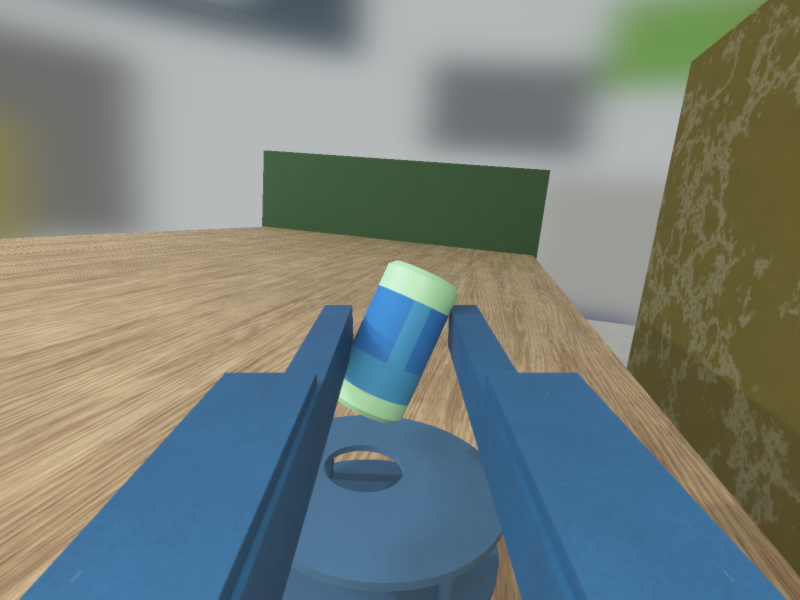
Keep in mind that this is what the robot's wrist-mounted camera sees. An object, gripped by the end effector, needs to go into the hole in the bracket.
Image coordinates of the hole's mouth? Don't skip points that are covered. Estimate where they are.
(364, 466)

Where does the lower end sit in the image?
(365, 407)

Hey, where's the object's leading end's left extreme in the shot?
(335, 394)

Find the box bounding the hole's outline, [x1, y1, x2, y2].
[324, 445, 403, 492]

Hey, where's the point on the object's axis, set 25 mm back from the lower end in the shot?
(394, 343)

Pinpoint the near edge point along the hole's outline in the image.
(362, 492)

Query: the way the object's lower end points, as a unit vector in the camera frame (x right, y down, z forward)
[-0.41, 0.91, -0.02]

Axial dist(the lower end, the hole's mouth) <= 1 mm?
No

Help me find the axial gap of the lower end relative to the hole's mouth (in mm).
21.5

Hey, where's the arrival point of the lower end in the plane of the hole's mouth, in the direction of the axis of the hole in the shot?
(360, 461)

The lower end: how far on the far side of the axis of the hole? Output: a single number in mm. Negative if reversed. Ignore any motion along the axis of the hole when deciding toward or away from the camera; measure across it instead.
3.1

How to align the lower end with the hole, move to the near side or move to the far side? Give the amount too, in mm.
3.1 mm to the near side

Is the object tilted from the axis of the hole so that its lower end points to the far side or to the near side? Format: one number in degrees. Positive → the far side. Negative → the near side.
-12

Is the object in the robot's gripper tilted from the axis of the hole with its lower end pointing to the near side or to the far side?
Near side

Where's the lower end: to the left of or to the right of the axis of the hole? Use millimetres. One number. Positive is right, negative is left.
-1.4

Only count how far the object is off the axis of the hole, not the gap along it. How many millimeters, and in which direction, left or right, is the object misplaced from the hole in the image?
1.4 mm, left

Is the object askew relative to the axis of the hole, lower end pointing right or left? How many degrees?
20° left

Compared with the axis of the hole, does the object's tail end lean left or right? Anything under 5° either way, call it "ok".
Right
